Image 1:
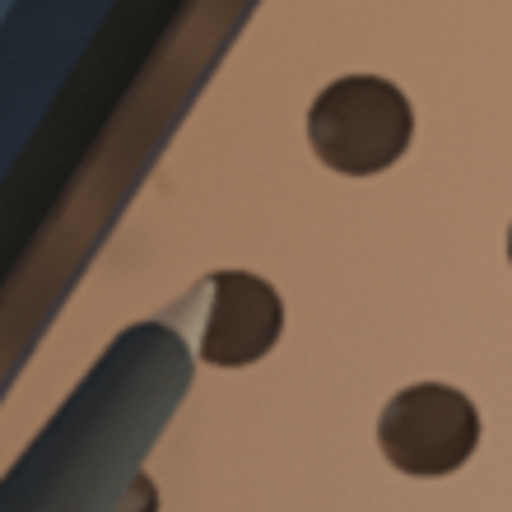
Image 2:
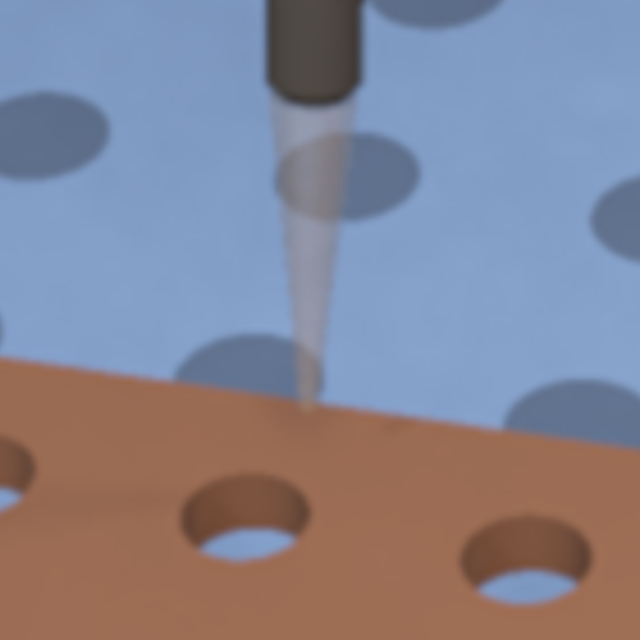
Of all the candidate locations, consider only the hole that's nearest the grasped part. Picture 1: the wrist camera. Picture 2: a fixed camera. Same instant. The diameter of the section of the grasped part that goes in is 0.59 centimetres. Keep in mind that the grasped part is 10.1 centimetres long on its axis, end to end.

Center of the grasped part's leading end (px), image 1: [207, 285]

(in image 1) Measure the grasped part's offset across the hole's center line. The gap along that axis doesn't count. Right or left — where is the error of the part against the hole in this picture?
Left
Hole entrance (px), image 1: [231, 318]
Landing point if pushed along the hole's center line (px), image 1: [202, 256]
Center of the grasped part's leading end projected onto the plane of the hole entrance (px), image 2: [314, 476]
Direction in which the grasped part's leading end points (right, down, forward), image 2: [-0.03, 0.85, 0.52]
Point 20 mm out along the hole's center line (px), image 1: [252, 426]
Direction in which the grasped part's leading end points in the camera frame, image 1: [0.22, -0.07, 0.97]
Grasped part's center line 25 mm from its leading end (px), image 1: [145, 371]

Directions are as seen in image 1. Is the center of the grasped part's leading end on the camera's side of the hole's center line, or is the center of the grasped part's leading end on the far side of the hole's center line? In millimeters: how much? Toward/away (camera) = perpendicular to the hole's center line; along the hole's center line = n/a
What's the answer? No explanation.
6.0 mm to the camera's side

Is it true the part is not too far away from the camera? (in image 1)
Yes
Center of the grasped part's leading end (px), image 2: [308, 407]

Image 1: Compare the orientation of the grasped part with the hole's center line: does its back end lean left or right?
Left

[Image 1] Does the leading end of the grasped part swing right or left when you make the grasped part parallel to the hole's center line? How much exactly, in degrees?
12.1° left
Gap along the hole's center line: 6.1 mm

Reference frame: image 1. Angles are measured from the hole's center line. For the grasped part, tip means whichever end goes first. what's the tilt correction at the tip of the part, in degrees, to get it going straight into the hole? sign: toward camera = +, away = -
+11.1°

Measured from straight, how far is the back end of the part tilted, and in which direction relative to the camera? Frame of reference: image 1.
11.1°, toward the camera
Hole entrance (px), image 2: [245, 515]
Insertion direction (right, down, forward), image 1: [-0.02, -0.22, 0.97]

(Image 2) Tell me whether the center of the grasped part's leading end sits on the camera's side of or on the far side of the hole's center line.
Far side

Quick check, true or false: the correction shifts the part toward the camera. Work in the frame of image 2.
True
